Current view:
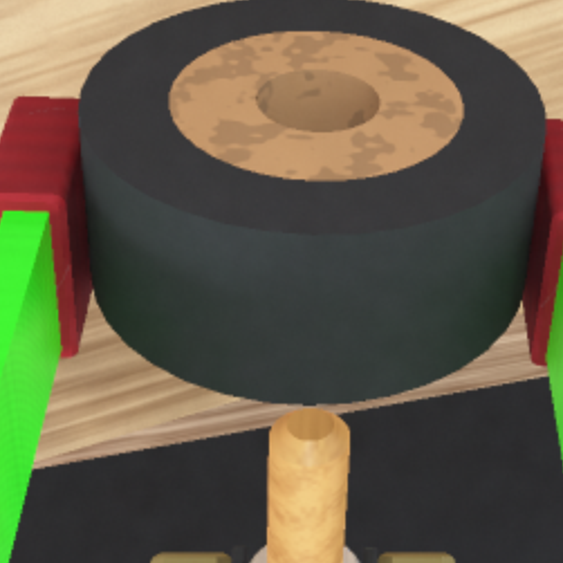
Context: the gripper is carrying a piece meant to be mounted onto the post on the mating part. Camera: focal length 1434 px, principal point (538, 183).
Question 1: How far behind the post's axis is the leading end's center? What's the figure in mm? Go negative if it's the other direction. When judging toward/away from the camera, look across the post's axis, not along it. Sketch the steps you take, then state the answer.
Leading end at (313, 265), post at (310, 424)
Gap along the axis ≈ 26.8 mm
Pushed straight on, it lands at (306, 460)
Its miss has a component of 36.3 px toward the viewer
Scale that way ≈ 6.6 px/mm
Offset = 36.3 / 6.6 = 5.5 mm
=> -5.5
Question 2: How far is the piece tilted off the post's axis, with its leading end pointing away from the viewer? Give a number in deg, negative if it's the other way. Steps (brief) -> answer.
If it were straight, the piece would be seen about 52° from end-on
It's seen about 53° from end-on
Its tail end leans 53 - 52 = 1° away from the viewer, so its leading end points toward the viewer
=> -1
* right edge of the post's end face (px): (333, 424)
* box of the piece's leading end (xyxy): [91, 150, 524, 410]
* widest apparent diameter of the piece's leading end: 433 px
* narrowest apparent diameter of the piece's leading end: 260 px
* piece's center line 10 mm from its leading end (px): (316, 179)
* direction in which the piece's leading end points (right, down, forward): [-0.11, 0.83, 0.55]
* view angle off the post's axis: 46°
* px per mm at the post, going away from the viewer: 6.4
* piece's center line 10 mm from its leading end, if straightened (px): (316, 181)
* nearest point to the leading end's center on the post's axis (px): (317, 231)
